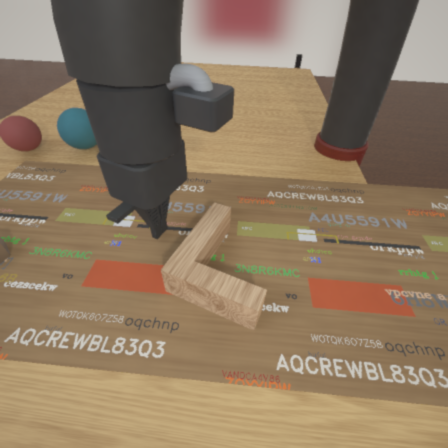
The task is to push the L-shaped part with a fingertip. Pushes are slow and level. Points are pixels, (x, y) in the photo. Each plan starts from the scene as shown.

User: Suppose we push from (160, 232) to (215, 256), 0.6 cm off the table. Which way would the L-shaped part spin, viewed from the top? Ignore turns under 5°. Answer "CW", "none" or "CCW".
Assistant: CW

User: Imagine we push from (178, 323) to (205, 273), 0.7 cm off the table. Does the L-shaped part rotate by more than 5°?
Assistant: No

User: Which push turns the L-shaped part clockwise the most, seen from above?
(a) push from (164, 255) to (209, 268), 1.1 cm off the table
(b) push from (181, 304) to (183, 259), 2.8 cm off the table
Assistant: (b)

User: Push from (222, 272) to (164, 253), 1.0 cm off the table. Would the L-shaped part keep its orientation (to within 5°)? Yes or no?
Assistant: Yes

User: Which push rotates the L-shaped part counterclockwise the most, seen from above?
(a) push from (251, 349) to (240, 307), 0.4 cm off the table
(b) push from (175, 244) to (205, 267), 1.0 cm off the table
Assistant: (a)

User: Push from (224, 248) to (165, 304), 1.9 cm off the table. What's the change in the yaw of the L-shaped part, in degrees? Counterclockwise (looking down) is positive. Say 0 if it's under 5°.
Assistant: 0

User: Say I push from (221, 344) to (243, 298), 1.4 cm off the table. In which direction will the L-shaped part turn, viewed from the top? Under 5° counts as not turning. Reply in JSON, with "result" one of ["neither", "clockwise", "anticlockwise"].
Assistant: {"result": "anticlockwise"}

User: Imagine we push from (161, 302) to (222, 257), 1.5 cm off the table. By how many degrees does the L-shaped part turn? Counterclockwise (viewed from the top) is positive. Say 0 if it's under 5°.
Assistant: 0
